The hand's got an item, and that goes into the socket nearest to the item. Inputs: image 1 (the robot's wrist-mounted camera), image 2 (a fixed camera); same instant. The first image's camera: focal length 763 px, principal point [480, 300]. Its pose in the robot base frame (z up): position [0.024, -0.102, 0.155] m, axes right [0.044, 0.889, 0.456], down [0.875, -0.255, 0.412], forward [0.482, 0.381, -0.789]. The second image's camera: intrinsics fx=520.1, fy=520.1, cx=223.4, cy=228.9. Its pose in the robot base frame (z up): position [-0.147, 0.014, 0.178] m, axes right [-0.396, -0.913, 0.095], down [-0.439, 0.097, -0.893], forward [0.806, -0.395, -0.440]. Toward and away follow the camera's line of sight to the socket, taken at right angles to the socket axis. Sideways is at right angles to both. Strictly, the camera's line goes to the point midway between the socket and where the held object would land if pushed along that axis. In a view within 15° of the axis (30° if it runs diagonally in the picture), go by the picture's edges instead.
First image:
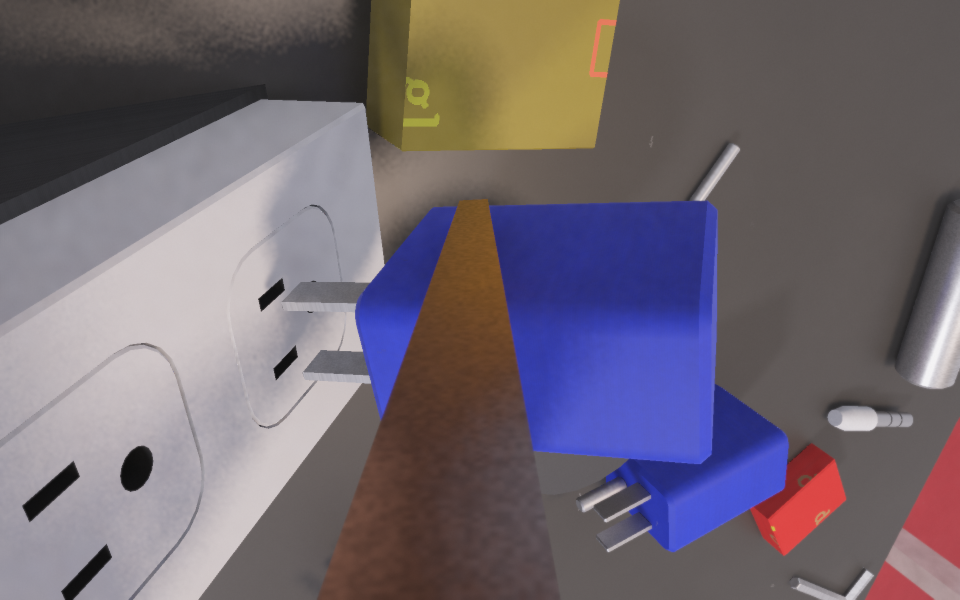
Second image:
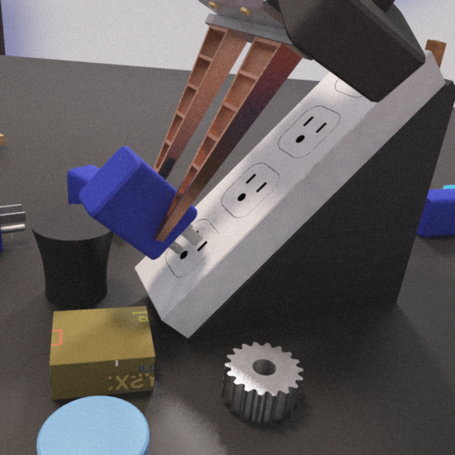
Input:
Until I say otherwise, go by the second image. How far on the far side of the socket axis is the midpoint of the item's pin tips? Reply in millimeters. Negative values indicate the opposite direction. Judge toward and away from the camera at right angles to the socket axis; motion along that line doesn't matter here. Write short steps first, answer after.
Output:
The second image: leading end at [187, 243], socket at [191, 247]
The first image: leading end at [315, 314], socket at [295, 313]
Let g be the gap along the axis, d the offset away from the second image's camera, and s the offset downward in the second image
s ≈ -0.5 mm
In the second image it looks 3.0 mm out along the axis: 0.82 g + 0.57 d = 3.0
In the first image it looks -0.3 mm across the axis (down is positive): 0.76 d - 0.65 s = -0.3
Solving: g = 4.2 mm, d = -0.8 mm
Answer: -0.8
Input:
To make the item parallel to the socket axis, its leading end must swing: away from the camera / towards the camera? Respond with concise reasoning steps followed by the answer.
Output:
If it were straight, the item would be seen about 56° from end-on
It's seen about 51° from end-on
Its tail end leans 56 - 51 = 5° towards the camera, so its leading end points away from the camera
Answer: Towards
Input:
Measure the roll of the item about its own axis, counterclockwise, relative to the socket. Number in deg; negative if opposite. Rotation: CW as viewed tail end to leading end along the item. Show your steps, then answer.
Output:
Across its leading end, its midline runs from [177, 254] to [198, 232]
Matched to the socket, that would run from [177, 253] to [198, 232]
So it's rolled about 1° counterclockwise
Answer: +1
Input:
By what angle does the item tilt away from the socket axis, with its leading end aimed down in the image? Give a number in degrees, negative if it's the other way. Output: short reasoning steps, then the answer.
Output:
Leading end at [187, 243]
50 mm back along its center line: [124, 192]
If it were straight, that would be at [123, 187]
The difference has a component of 3.3 px down in the image
At about 2.09 px/mm, that's 3.3 / 2.09 = 1.6 mm
Its tail end leans asin(1.6 / 50) = 2° that way, so its leading end points up in the image
Answer: -2
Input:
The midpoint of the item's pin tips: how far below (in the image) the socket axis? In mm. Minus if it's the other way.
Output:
-0.5
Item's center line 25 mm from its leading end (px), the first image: [461, 317]
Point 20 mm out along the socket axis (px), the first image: [407, 327]
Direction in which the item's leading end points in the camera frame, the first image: [-0.95, -0.02, 0.31]
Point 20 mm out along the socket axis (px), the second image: [167, 226]
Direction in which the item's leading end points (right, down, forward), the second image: [0.56, 0.50, 0.66]
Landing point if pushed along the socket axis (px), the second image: [192, 247]
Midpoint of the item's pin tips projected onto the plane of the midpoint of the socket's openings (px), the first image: [292, 311]
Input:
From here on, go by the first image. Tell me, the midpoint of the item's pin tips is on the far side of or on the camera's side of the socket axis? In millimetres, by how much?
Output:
0.9 mm to the camera's side
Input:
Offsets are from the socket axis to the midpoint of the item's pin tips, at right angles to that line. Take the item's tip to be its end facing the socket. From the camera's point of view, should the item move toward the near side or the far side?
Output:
Toward the far side.
